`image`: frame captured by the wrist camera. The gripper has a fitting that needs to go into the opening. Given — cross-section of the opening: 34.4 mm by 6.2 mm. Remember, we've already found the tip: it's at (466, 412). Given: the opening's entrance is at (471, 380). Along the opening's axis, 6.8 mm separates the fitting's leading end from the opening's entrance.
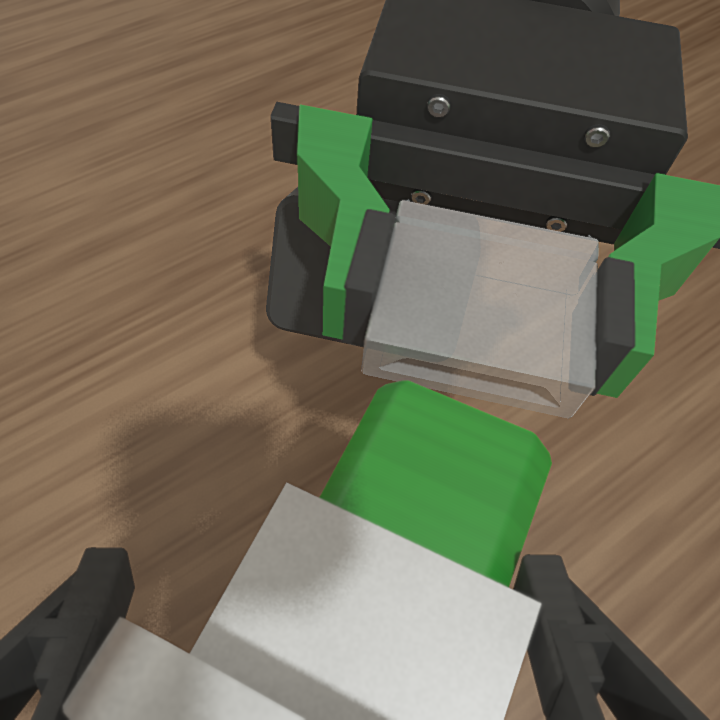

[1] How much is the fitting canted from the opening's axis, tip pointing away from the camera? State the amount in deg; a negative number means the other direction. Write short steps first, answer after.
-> If it were straight, the fitting would be seen about 62° from end-on
It's seen about 61° from end-on
Its tail end leans 62 - 61 = 1° towards the camera, so its tip points away from the camera
Answer: +1
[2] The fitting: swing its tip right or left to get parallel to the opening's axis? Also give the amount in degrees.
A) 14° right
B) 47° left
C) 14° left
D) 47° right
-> C
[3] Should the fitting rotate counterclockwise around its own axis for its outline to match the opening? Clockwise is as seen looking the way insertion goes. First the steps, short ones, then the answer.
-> Across its tip, its midline runs from (387, 379) to (551, 448)
Matched to the opening, that would run from (387, 377) to (549, 449)
So it's rolled about 3° counterclockwise
Answer: No
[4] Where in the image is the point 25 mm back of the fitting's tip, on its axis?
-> (411, 537)
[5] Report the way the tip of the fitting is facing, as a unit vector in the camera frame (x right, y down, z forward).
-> [0.44, -0.76, 0.48]
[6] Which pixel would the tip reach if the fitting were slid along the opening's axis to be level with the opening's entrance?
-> (471, 380)
